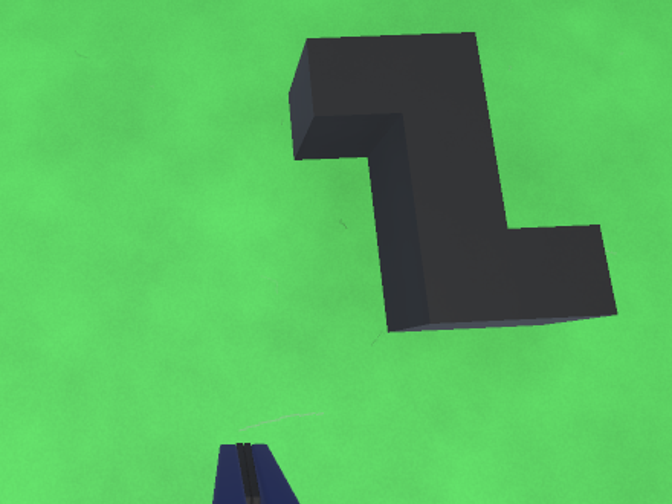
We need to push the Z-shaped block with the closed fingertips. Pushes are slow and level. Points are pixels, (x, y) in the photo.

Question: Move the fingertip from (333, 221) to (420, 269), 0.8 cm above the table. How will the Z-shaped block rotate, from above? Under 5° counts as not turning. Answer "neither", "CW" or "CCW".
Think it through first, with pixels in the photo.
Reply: In the photo, it goes mostly right.
The center of mass is at (429, 188). Projected to the push's height, it's at (418, 197).
The push's line passes below the center of mass.
Pushing right, below the center of mass, turns it counterclockwise.
Answer: CCW
